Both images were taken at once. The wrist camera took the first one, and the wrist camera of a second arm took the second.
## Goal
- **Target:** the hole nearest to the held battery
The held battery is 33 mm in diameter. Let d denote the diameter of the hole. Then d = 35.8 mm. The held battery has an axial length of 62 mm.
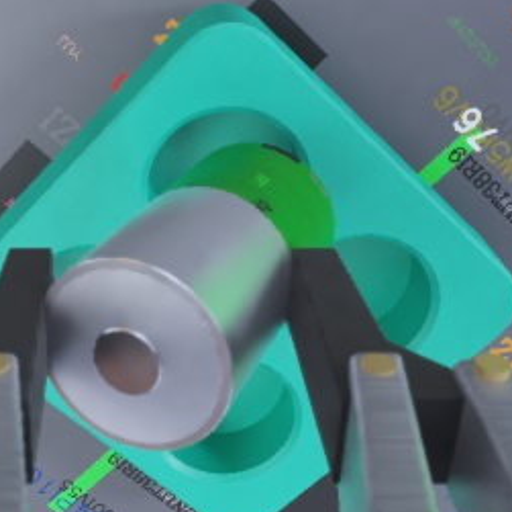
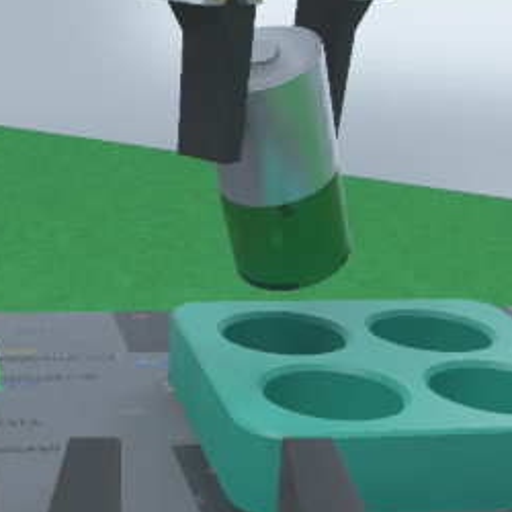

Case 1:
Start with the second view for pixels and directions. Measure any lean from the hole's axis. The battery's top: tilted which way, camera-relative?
Toward the camera.
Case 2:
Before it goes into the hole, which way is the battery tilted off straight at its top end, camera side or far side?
Camera side
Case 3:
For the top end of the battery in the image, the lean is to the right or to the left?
left
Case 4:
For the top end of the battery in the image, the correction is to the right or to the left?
right
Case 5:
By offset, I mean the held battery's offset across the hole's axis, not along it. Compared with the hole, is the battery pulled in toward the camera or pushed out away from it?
Pushed out
